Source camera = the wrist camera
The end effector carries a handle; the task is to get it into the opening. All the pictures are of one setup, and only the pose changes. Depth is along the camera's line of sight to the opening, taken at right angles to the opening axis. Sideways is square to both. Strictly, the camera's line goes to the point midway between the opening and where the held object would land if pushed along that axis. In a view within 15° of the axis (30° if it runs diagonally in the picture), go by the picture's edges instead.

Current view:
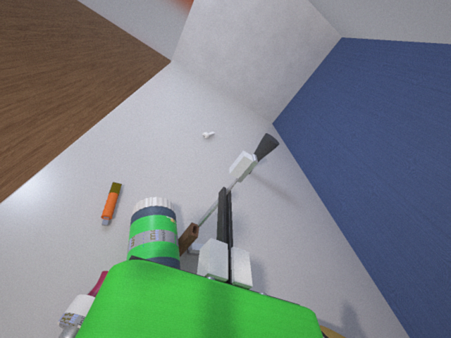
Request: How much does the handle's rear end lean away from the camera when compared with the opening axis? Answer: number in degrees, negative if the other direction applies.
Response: 0
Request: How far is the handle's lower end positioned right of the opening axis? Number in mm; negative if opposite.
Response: 0
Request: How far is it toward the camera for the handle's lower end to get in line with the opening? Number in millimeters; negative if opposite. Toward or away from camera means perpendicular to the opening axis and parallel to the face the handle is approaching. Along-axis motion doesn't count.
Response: 0
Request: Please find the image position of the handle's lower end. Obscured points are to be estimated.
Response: (198, 225)
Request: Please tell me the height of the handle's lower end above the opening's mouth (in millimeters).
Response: 10 mm

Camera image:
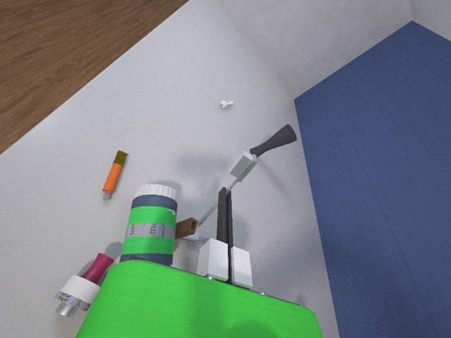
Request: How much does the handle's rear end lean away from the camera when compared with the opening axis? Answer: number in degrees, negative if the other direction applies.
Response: -1
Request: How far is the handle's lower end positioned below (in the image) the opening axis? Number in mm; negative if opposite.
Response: 1
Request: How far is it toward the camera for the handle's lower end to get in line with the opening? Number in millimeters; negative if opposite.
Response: -1
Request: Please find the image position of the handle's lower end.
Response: (198, 225)
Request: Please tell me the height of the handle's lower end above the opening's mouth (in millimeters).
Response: 11 mm

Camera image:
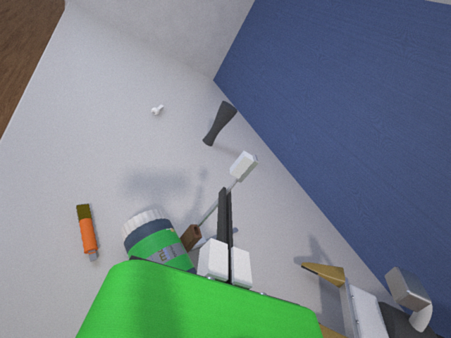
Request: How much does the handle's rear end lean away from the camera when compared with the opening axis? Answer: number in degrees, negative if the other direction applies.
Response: 0
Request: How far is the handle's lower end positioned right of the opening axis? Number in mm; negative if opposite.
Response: -3
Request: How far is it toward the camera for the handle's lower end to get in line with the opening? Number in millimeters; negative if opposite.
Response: 2
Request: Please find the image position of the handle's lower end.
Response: (198, 225)
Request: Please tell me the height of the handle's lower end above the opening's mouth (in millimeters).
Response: 6 mm

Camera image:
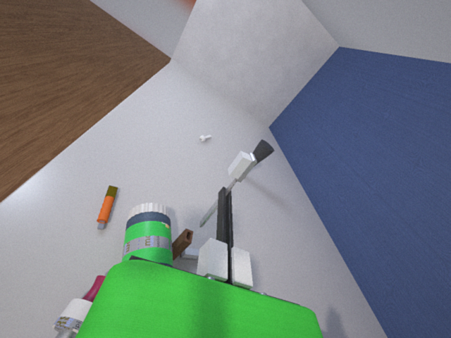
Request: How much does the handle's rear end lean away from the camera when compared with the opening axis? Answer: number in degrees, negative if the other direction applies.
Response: -3
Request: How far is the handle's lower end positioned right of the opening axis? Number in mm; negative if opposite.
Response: 1
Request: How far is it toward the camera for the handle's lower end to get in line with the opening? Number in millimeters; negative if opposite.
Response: 1
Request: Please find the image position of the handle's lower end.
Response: (200, 225)
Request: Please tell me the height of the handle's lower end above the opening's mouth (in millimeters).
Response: 24 mm

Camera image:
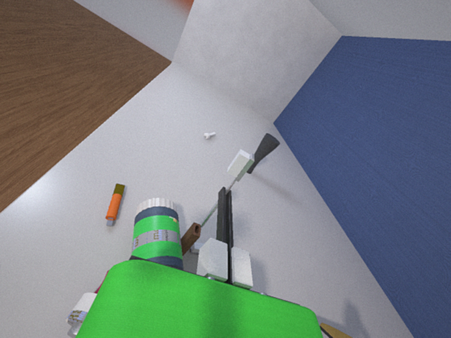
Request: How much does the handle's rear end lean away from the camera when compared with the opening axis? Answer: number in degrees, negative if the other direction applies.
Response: -1
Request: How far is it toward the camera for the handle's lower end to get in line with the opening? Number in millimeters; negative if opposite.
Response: -2
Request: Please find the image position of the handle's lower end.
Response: (201, 225)
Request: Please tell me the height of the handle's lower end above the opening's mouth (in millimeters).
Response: 11 mm

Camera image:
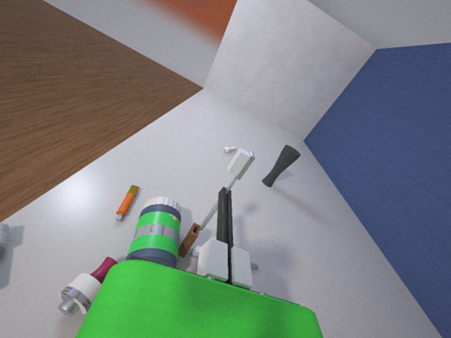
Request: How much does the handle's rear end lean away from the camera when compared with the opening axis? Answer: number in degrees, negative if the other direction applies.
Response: 4
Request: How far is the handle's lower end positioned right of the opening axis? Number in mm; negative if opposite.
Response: 5
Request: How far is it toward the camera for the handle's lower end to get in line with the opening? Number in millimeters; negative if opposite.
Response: -6
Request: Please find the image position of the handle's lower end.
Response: (200, 228)
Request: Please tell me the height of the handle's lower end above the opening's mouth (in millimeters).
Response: 12 mm

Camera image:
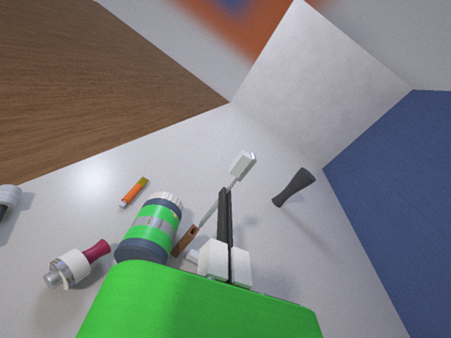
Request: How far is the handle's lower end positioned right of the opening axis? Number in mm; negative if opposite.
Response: 2
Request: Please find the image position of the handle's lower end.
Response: (199, 226)
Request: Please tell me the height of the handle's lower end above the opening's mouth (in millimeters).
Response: 11 mm

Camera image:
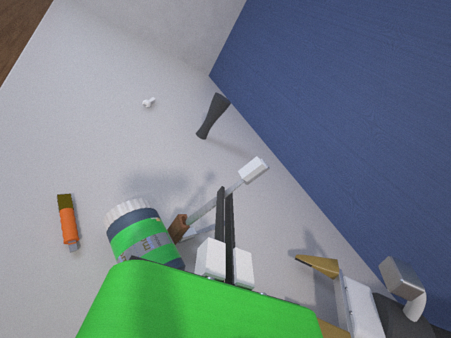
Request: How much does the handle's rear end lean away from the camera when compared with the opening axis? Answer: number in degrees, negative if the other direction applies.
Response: 12
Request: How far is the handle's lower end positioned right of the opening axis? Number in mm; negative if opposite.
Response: 4
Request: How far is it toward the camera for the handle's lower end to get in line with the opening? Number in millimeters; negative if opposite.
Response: -3
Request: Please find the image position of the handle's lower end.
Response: (186, 223)
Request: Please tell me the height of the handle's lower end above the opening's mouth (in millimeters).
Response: 3 mm
